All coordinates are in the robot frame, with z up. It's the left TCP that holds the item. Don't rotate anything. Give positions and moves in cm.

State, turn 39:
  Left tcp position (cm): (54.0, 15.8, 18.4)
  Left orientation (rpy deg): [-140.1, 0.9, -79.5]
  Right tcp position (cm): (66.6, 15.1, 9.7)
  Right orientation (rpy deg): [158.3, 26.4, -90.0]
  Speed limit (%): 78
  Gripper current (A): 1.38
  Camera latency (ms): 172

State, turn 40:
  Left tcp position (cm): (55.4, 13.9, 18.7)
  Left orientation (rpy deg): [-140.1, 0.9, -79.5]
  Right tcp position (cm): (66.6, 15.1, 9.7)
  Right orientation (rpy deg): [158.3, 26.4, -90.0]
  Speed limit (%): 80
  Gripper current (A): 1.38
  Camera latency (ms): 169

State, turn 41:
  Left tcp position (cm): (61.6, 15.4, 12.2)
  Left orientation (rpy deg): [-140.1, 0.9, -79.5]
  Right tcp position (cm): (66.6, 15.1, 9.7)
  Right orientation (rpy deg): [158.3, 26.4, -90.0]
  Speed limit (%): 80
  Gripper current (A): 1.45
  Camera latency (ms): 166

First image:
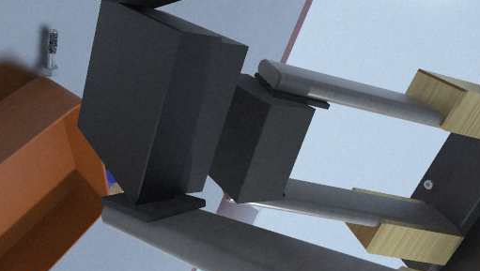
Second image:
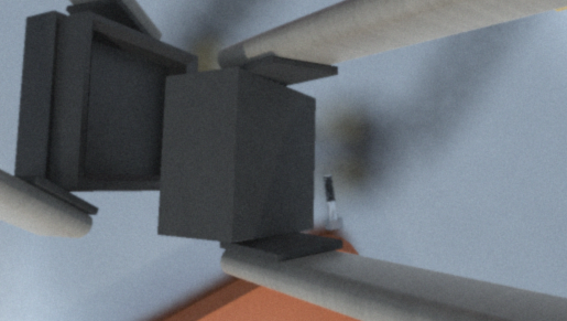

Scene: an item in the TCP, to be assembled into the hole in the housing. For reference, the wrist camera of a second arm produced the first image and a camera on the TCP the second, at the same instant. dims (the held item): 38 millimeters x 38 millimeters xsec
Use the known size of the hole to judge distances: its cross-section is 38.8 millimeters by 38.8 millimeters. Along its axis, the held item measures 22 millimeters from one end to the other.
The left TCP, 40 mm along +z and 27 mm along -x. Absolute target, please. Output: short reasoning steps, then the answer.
Now at (61.6, 15.4, 12.2)
Move by (-2.7, 0.0, 4.0)
x: 61.6 - 2.7 = 58.9
y: 15.4 + 0.0 = 15.4
z: 12.2 + 4.0 = 16.2
Final answer: (58.9, 15.4, 16.2)

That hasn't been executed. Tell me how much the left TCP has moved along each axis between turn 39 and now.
(7.6, -0.4, -6.2)
